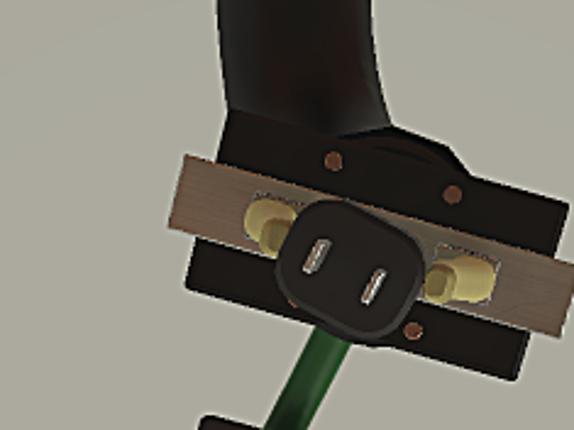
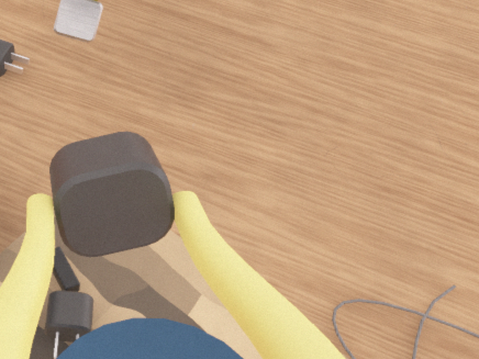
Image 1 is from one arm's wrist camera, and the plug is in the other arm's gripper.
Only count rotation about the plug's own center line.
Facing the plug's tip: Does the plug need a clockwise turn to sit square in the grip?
No
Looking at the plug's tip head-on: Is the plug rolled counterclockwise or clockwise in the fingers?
Clockwise
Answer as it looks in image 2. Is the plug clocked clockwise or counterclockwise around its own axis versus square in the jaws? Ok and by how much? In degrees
Counterclockwise, 12°
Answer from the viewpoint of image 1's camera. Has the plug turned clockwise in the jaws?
Yes
